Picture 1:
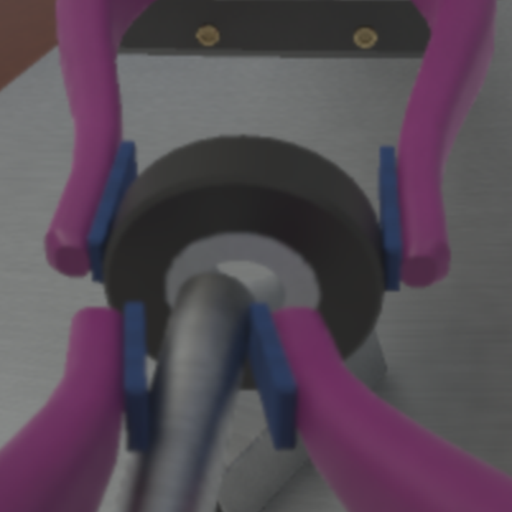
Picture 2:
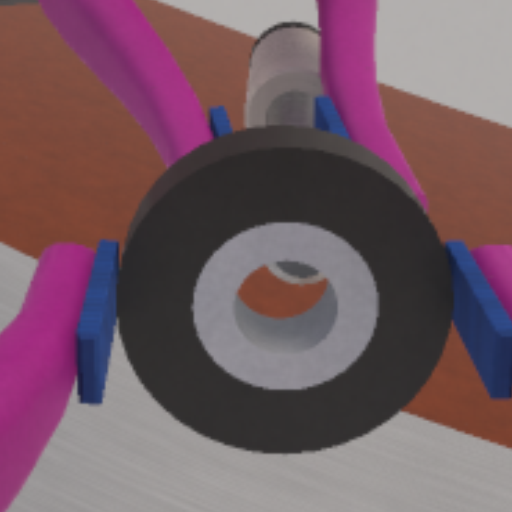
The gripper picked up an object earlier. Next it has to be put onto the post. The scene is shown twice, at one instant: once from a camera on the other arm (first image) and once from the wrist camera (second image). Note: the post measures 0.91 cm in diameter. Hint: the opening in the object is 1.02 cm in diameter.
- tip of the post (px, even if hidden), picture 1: [217, 296]
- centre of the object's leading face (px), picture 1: [241, 294]
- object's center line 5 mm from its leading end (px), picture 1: [245, 269]
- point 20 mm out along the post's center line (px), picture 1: [240, 202]
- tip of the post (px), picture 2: [302, 250]
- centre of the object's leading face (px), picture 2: [280, 274]
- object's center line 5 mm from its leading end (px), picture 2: [283, 291]
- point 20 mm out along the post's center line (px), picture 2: [306, 323]
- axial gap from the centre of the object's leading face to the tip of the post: 2.8 mm
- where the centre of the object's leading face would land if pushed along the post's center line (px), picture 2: [280, 265]
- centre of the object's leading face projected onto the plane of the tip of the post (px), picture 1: [238, 309]
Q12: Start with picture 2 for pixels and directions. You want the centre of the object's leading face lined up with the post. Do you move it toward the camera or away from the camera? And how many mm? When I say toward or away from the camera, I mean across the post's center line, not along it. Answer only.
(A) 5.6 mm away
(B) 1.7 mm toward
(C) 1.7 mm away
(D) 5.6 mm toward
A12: B
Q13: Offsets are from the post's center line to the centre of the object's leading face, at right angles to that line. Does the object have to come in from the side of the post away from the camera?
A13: Yes
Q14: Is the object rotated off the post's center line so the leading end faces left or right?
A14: left
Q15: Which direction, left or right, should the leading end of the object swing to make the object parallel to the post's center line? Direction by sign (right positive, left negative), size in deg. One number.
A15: 3
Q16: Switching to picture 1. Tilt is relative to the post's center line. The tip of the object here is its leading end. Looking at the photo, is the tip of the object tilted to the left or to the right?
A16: To the right.
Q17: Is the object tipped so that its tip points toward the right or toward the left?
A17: Its tip points toward the right.
